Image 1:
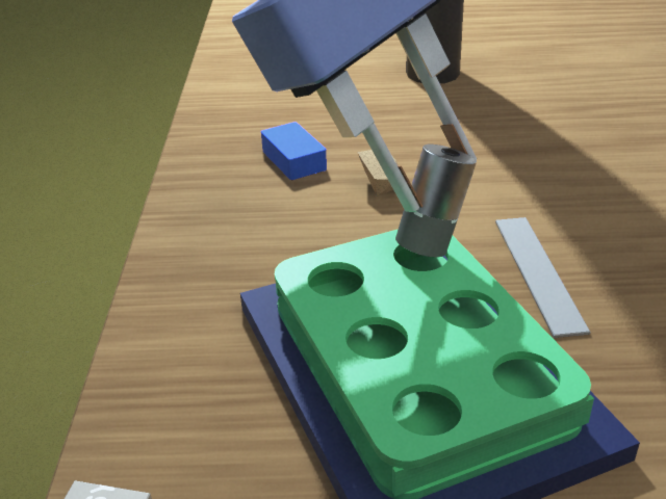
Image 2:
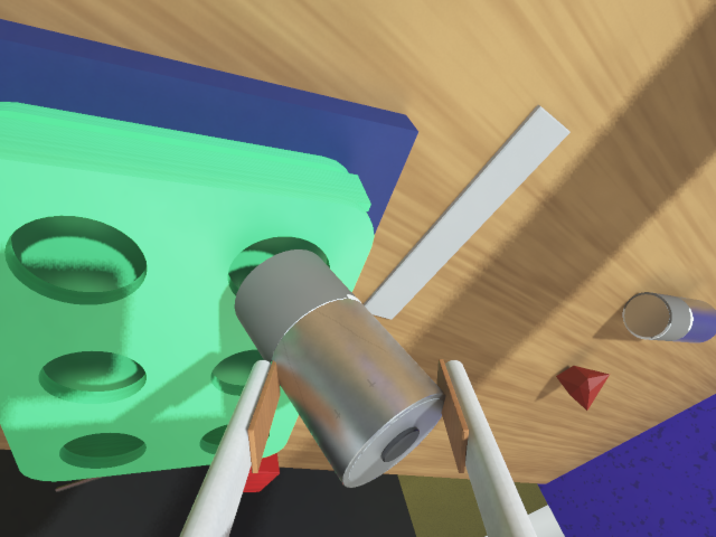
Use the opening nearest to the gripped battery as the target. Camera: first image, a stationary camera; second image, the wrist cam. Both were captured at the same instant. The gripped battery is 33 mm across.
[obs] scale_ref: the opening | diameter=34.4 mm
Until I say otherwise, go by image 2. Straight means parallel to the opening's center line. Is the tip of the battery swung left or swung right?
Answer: It's swung left.
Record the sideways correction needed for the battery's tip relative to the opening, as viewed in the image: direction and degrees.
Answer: Right, 21°
